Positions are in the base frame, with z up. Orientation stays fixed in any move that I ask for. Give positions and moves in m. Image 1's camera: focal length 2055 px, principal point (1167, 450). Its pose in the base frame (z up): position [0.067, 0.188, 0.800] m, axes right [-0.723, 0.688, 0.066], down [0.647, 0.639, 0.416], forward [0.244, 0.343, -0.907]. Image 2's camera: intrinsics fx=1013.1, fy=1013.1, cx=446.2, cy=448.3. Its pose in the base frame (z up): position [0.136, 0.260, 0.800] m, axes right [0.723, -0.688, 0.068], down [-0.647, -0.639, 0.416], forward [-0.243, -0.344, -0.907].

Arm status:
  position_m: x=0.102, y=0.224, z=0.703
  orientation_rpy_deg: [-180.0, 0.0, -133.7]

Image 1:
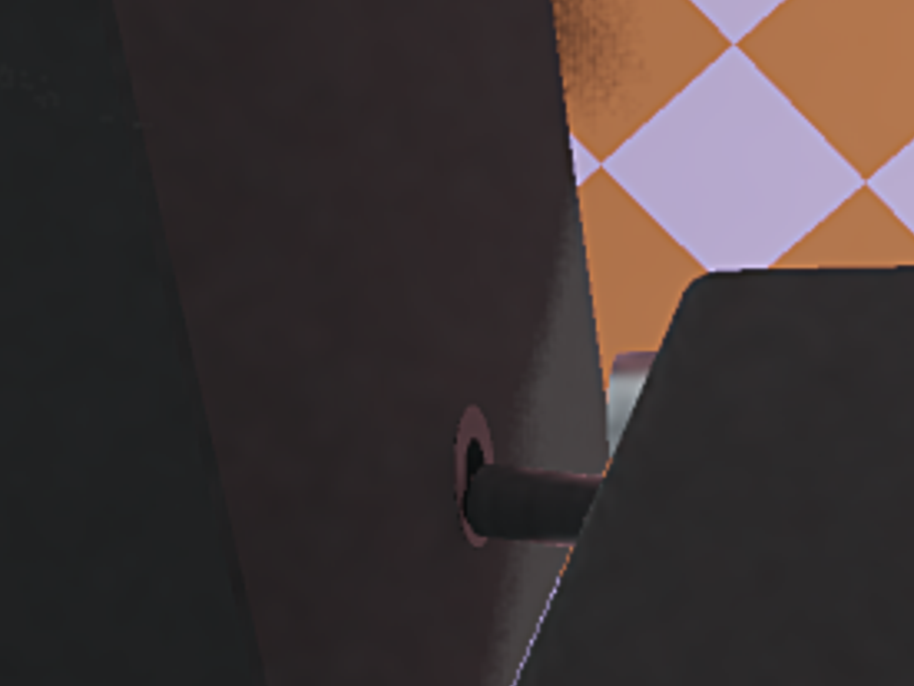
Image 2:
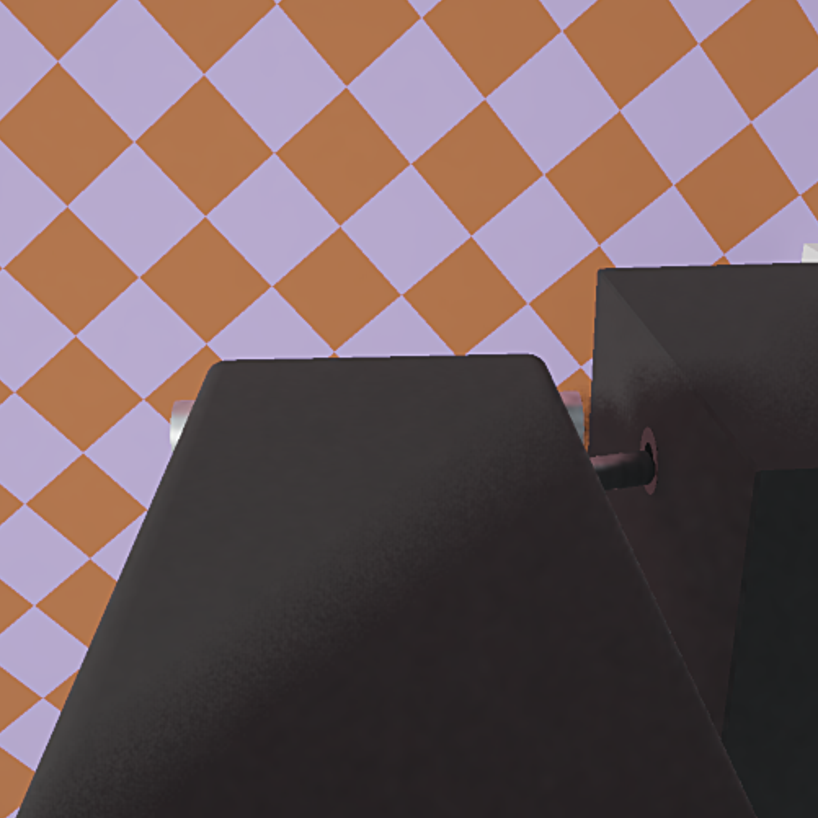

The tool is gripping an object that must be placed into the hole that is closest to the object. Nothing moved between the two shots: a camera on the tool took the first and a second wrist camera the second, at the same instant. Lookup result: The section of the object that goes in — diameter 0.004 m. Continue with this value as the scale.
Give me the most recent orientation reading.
[-180.0, 0.0, -133.7]
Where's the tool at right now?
x=0.102, y=0.224, z=0.703
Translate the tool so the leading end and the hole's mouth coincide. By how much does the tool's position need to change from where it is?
x=0.000, y=-0.001, z=-0.002
